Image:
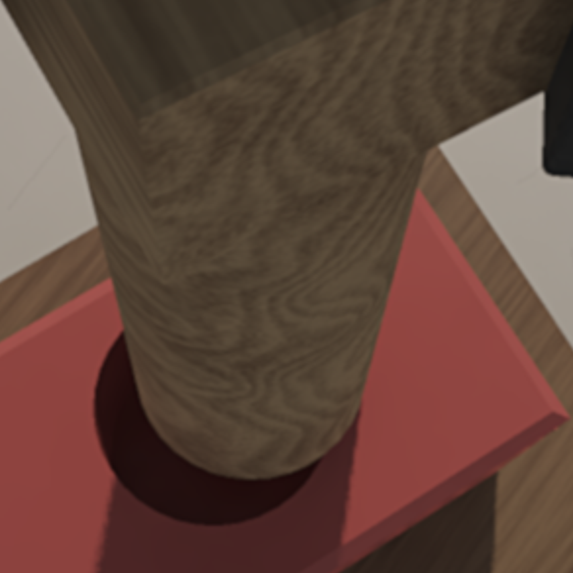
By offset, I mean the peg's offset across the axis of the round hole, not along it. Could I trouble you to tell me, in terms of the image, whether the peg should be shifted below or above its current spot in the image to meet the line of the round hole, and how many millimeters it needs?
Below, 5 mm
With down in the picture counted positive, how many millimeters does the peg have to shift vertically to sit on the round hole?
5 mm
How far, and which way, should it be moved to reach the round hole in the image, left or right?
5 mm left
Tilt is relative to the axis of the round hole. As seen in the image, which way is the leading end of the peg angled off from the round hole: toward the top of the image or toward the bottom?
bottom
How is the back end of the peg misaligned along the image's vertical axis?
Tilted up
